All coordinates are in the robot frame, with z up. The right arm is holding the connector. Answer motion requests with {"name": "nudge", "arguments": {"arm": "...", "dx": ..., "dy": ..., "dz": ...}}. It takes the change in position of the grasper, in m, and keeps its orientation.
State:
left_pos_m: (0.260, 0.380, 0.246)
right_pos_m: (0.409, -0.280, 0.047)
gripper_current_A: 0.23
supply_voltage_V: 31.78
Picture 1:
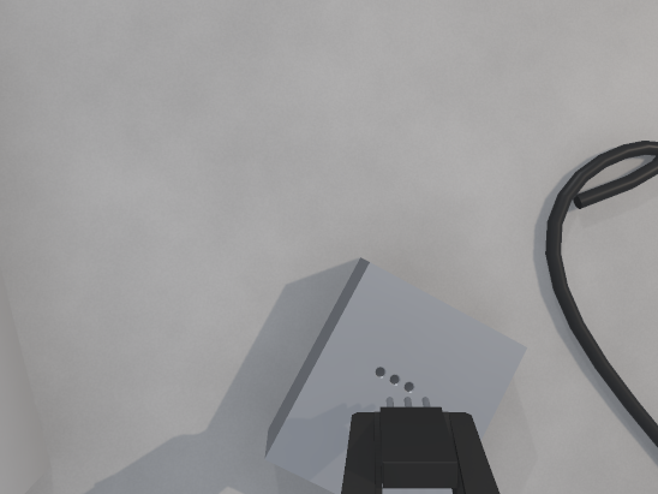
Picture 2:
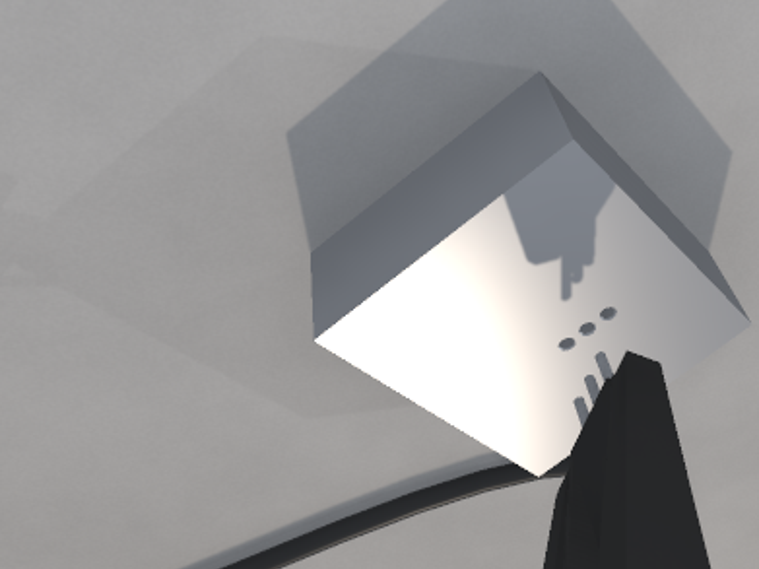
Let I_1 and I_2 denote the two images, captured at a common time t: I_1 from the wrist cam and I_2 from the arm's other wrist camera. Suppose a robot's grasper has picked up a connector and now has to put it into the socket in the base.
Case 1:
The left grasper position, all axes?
(0.260, 0.380, 0.246)
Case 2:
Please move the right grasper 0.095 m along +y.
{"name": "nudge", "arguments": {"arm": "right", "dx": 0.000, "dy": 0.095, "dz": 0.000}}
